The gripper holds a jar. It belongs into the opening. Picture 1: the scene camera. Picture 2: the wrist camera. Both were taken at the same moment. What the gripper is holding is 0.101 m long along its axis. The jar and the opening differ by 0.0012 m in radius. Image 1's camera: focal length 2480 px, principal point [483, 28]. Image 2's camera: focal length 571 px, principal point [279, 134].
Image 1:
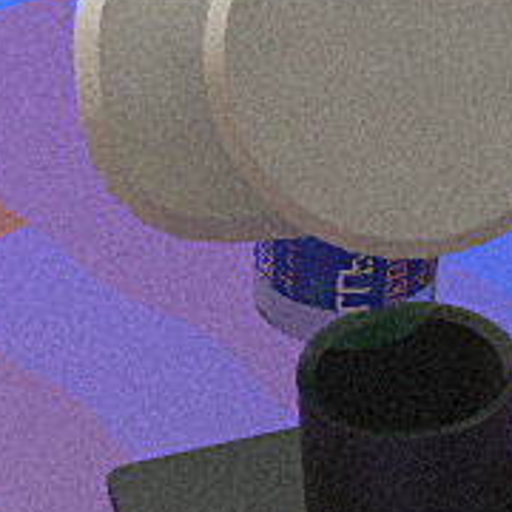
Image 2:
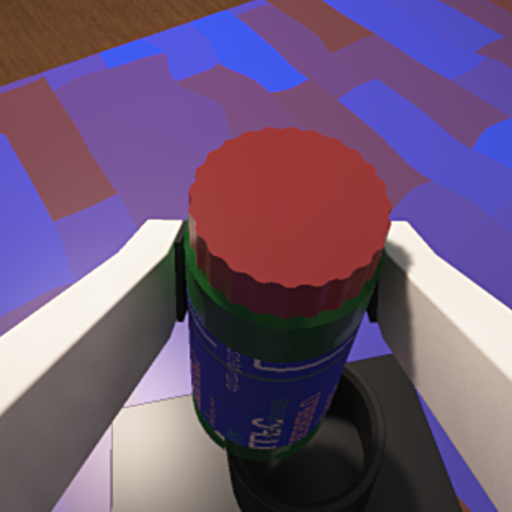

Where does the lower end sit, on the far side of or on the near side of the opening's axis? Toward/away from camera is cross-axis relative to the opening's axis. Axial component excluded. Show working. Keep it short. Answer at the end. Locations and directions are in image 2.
Image 2: lower end at [261, 387], opening at [304, 423]
Image 1: lower end at [343, 297], opening at [408, 366]
Let g be the gap along the axis, d the offset away from image 2's camera, and s the offset to the right in image 2
s ≈ -15.5 mm
In image 2 it looks 8.9 mm out along the axis: 0.36 g + 0.93 d + 0.09 s = 8.9
In image 1 it looks 17.9 mm out along the axis: 0.8 g + 0.6 d + 0.02 s = 17.9
Solving: g = 20.4 mm, d = 3.2 mm
Final answer: Far side

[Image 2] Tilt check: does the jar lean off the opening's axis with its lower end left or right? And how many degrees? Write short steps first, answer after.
Lower end at [261, 387]
50 mm back along its center line: [272, 314]
If it were straight, that would be at [258, 307]
The difference has a component of 14.6 px right
At about 3.6 px/mm, that's 14.6 / 3.6 = 4.1 mm
Its top leans asin(4.1 / 50) = 5° that way, so its lower end points left
Final answer: Left, 5°

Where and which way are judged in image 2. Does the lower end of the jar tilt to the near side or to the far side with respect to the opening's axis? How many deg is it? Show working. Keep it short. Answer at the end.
If it were straight, the jar would be seen about 24° from end-on
It's seen about 22° from end-on
Its top leans 24 - 22 = 2° to the near side, so its lower end points to the far side
Final answer: Far side, 2°
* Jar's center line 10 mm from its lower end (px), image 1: [345, 265]
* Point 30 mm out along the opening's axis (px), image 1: [404, 269]
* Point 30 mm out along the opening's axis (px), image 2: [308, 385]
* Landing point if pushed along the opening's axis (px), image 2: [261, 412]
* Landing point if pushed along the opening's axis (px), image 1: [347, 363]

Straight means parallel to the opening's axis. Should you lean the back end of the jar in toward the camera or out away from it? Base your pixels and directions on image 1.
away

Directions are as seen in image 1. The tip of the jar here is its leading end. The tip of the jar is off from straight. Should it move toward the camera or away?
toward
